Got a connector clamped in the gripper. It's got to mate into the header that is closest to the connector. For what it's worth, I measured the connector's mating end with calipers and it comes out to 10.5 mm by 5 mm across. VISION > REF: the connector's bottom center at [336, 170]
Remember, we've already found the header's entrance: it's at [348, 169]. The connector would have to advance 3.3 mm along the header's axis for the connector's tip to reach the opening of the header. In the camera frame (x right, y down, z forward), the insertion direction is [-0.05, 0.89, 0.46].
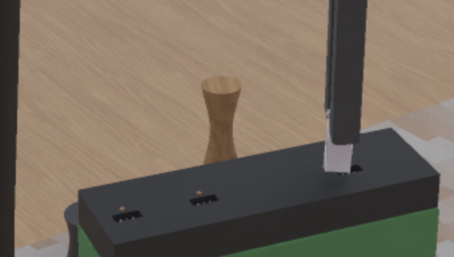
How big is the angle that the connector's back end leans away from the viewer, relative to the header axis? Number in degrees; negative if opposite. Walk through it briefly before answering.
Bottom at [336, 170]
10 mm back along its center line: [338, 146]
If it were straight, that would be at [337, 148]
The difference has a component of 2.3 px away from the viewer
At about 1.21 px/mm, that's 2.3 / 1.21 = 1.9 mm
Its back end leans asin(1.9 / 10) = 11° that way, so its bottom points toward the viewer
=> 11
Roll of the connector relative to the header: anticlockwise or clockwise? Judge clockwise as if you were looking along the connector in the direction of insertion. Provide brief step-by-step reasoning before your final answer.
Across its bottom, its midline runs from [323, 169] to [349, 170]
Matched to the header, that would run from [324, 171] to [348, 169]
So it's rolled about 20° clockwise
=> Clockwise
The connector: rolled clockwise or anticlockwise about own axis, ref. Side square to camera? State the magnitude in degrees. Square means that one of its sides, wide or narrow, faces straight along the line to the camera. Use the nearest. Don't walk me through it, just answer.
9 degrees anticlockwise
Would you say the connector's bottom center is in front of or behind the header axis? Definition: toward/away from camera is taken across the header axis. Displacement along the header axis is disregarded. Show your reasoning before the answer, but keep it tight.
Bottom at [336, 170], header at [348, 169]
Gap along the axis ≈ 3.3 mm
Pushed straight in, it lands at [336, 177]
Its miss has a component of 7.9 px toward the viewer
Scale that way ≈ 1.23 px/mm
Offset = 7.9 / 1.23 = 6.4 mm
=> In front
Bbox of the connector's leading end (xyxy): [322, 167, 350, 172]
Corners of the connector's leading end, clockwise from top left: [322, 167], [348, 168], [350, 172], [324, 171]
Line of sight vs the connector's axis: 71 degrees
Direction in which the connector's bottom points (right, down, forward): [-0.11, 0.95, 0.28]
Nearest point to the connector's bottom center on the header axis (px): [348, 162]
